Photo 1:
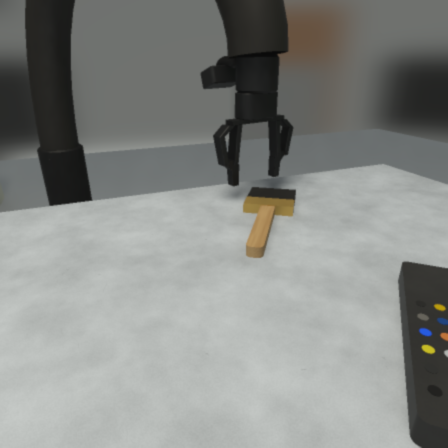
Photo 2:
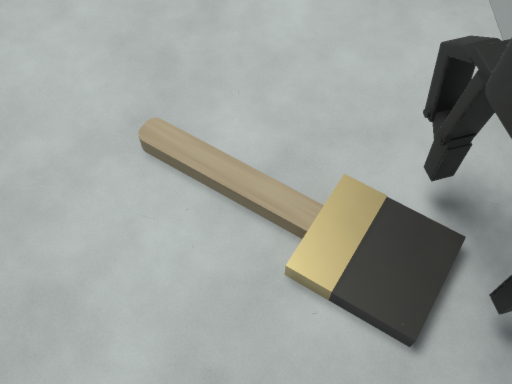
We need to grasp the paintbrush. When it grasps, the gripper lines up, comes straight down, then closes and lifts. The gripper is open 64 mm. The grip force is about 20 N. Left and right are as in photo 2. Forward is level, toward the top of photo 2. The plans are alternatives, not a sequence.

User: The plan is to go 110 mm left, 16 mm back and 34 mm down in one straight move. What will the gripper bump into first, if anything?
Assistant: The paintbrush

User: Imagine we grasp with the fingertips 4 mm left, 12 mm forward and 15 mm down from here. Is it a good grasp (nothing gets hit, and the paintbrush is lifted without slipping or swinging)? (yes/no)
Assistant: no

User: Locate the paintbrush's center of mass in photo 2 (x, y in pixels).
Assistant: (320, 226)

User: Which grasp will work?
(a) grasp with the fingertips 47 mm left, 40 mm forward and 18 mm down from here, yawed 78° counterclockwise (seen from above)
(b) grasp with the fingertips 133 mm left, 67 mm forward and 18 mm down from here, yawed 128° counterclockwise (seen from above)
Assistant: (b)

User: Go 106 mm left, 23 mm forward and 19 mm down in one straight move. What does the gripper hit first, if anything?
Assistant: The paintbrush

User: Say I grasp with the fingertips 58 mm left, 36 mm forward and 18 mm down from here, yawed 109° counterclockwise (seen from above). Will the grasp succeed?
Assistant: No.

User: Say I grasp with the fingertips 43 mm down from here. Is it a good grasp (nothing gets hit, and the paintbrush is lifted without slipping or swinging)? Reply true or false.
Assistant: false

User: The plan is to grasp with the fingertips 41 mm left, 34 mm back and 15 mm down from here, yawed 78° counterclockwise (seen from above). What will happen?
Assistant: It slips out as the fingers close.
